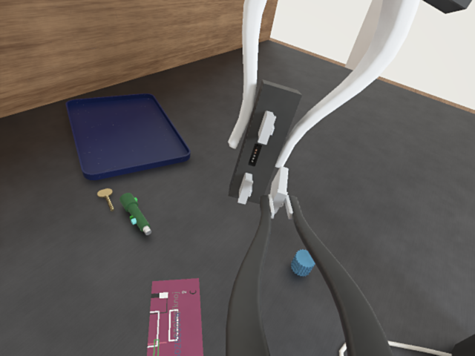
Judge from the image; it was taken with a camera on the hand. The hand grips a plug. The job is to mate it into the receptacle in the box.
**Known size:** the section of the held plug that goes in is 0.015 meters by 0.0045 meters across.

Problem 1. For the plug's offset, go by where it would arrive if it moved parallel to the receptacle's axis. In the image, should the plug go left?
Yes
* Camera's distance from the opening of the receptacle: 17.5 cm
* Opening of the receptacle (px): (254, 155)
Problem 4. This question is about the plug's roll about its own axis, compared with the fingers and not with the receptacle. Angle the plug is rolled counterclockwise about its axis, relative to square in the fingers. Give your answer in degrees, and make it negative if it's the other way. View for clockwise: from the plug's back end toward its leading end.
-14
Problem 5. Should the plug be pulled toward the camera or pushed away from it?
pulled
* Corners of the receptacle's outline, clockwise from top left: (254, 143), (262, 145), (254, 166), (247, 164)
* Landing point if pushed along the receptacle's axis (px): (276, 160)
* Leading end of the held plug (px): (279, 175)
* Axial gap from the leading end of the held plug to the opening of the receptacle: 21.7 mm
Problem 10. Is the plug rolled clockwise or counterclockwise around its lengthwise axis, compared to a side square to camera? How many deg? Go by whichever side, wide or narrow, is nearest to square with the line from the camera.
Clockwise, 16°
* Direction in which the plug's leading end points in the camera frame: [0.18, -0.70, 0.69]
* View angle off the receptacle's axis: 22°
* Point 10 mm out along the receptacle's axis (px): (255, 161)
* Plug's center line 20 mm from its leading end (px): (276, 202)
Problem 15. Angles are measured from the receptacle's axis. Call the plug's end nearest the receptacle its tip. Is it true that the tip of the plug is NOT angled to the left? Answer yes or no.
yes
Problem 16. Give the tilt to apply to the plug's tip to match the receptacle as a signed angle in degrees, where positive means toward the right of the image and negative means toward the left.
-12°
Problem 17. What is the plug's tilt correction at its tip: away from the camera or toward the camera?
The tip needs 17° away from the camera.
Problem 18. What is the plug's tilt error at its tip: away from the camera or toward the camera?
The tip is off by 17° toward the camera.
